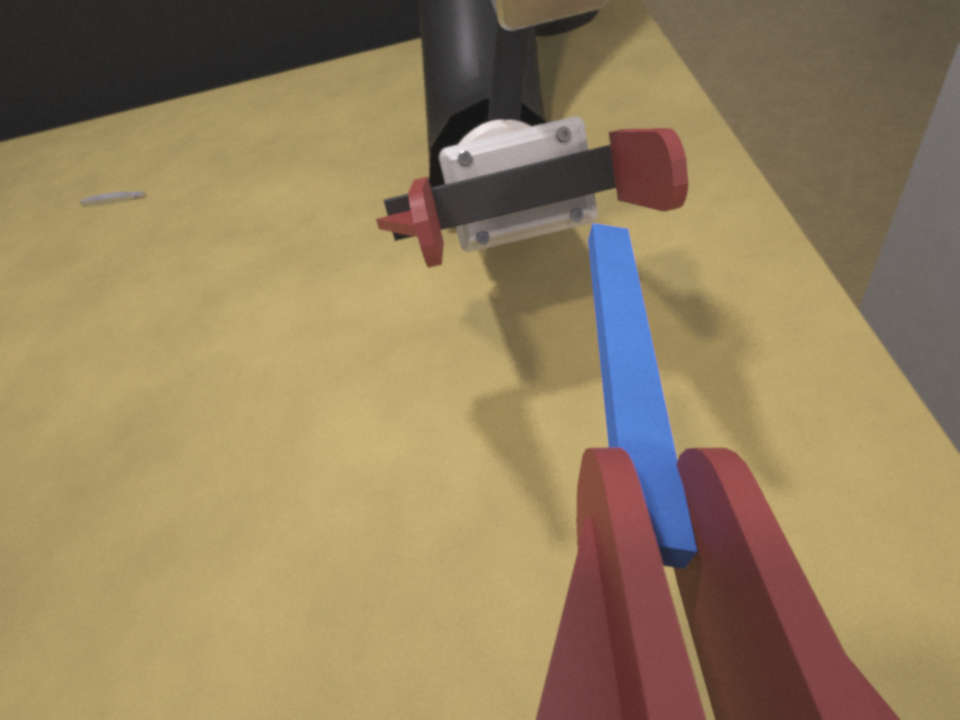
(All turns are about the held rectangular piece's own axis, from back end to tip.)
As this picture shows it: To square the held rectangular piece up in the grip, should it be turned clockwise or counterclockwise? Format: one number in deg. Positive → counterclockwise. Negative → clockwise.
6.8
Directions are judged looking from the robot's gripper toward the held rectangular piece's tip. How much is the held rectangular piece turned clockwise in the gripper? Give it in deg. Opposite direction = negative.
6.8
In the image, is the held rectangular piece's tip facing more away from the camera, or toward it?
Away
